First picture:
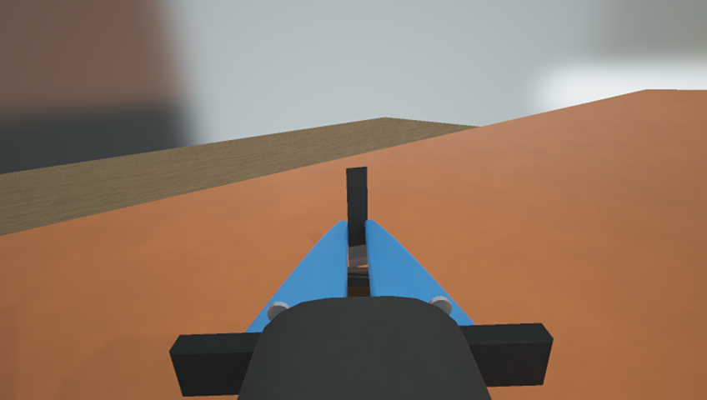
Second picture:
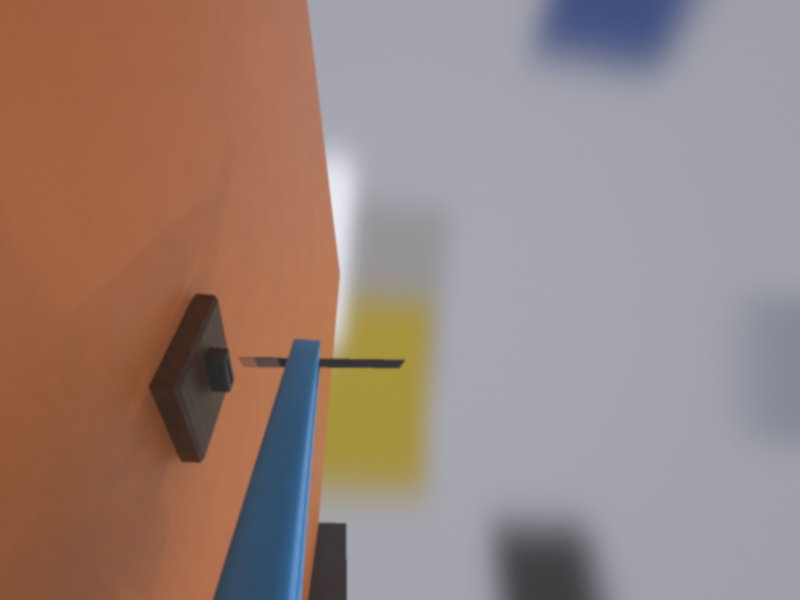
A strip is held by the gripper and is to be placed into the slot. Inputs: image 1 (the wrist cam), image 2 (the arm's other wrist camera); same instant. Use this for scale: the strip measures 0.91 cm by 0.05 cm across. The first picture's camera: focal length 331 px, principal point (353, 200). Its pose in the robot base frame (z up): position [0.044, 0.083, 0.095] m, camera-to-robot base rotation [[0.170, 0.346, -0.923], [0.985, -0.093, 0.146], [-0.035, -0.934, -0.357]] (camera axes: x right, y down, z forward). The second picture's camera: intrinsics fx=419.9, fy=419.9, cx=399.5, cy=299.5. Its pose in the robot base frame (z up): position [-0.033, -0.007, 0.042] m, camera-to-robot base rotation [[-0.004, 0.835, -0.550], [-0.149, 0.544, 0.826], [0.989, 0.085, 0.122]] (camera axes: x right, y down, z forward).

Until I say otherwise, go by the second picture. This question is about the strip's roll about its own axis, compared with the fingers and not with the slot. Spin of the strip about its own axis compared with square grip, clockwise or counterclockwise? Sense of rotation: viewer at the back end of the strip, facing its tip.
Counterclockwise
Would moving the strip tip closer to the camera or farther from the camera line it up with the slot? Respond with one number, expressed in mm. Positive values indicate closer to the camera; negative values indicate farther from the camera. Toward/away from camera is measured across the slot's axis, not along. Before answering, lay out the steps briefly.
The second picture: tip at (241, 362), slot at (229, 370)
The first picture: tip at (358, 265), slot at (358, 274)
Let g be the gap along the axis, d the offset away from the second picture's camera, and s the offset downward in the second picture
s ≈ -2.5 mm
In the second picture it looks 2.6 mm out along the axis: 0.97 g + 0.24 d = 2.6
In the first picture it looks 0.1 mm across the axis (right is positive): 0.84 d + 0.54 s = 0.1
Solving: g = 2.3 mm, d = 1.7 mm
So: 1.7
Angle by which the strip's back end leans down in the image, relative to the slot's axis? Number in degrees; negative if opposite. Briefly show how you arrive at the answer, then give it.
Tip at (241, 362)
30 mm back along its center line: (351, 363)
If it were straight, that would be at (351, 369)
The difference has a component of 5.8 px up in the image
At about 3.56 px/mm, that's 5.8 / 3.56 = 1.6 mm
Its back end leans asin(1.6 / 30) = 3° that way, so its tip points down in the image
So: -3
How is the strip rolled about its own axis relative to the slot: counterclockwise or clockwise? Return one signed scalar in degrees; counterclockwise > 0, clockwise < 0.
24
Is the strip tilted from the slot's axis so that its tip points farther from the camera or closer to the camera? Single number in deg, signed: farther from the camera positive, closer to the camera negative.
-3
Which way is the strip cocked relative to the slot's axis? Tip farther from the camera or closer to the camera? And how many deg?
Closer, 3°
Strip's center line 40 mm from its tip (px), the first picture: (356, 179)
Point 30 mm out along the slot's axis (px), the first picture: (356, 211)
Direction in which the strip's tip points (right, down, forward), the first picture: [0.02, 0.96, 0.29]
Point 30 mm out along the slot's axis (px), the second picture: (342, 377)
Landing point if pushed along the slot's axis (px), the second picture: (232, 361)
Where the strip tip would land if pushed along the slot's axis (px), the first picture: (358, 270)
